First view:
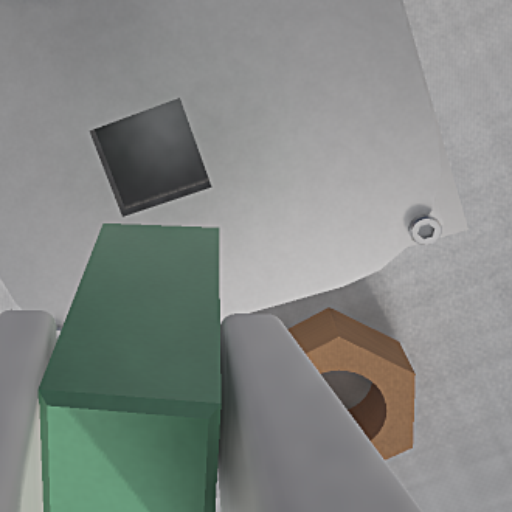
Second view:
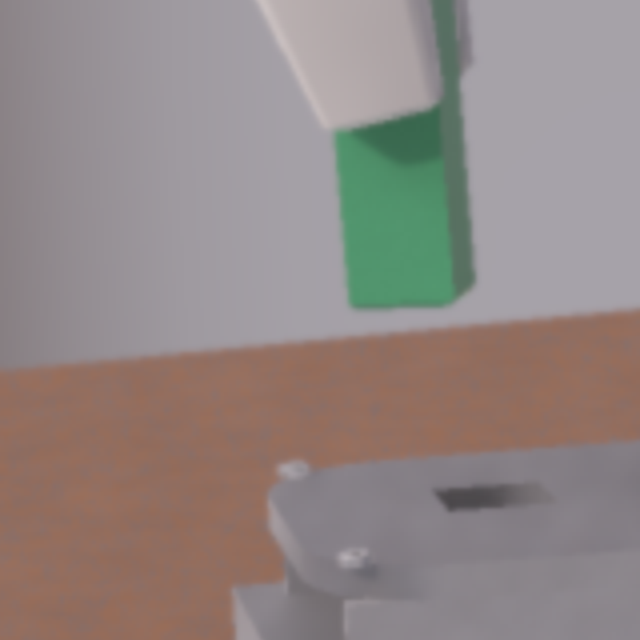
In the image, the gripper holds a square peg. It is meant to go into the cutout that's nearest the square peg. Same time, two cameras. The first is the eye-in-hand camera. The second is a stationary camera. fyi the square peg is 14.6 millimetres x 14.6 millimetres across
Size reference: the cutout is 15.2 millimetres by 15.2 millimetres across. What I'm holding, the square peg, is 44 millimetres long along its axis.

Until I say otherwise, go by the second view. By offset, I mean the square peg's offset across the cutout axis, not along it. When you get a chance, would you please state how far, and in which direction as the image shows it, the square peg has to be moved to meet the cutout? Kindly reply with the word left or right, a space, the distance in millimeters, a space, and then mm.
right 9.6 mm
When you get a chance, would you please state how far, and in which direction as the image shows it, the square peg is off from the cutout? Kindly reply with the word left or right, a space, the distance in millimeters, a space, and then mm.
left 9.6 mm
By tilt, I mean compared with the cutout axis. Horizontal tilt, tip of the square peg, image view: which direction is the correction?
Left
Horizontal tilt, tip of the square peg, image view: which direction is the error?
Right
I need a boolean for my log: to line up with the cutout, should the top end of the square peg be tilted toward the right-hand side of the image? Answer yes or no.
yes
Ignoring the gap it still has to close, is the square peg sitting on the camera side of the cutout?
Yes
